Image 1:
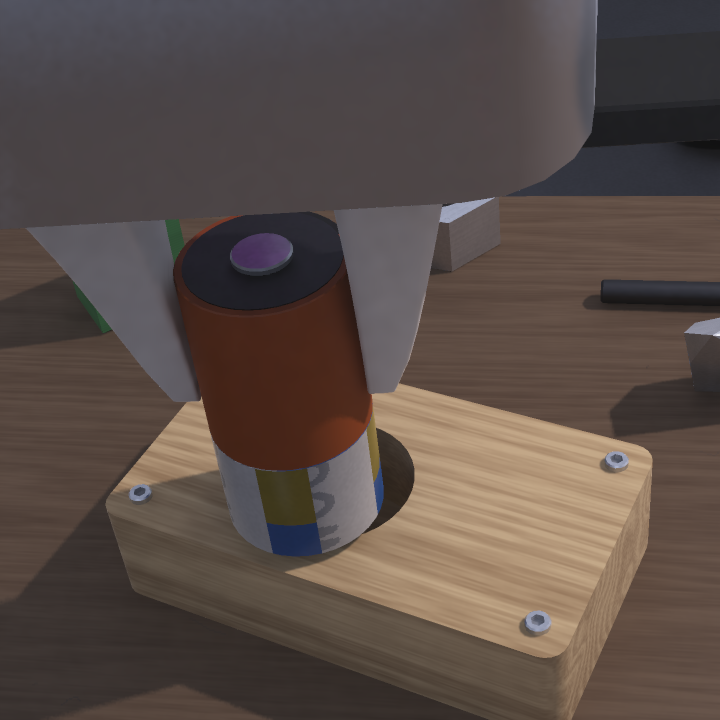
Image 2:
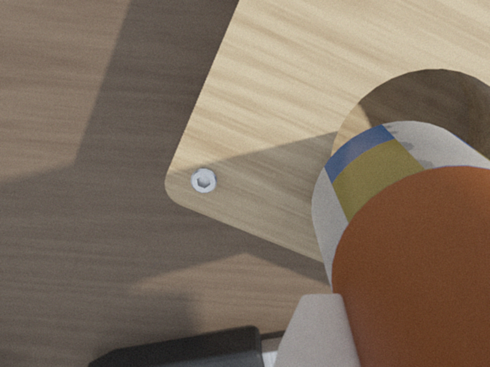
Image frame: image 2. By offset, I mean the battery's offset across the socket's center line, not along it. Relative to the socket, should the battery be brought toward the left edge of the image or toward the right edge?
It should be brought toward the right edge.

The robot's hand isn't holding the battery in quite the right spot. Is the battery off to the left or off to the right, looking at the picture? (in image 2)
It's off to the left.

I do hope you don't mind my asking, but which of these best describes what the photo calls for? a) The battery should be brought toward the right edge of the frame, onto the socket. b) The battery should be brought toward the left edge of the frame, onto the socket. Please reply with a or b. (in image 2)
a

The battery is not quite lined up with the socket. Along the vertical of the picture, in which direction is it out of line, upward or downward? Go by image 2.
Downward

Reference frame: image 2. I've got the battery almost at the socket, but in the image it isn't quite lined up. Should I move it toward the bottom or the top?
top
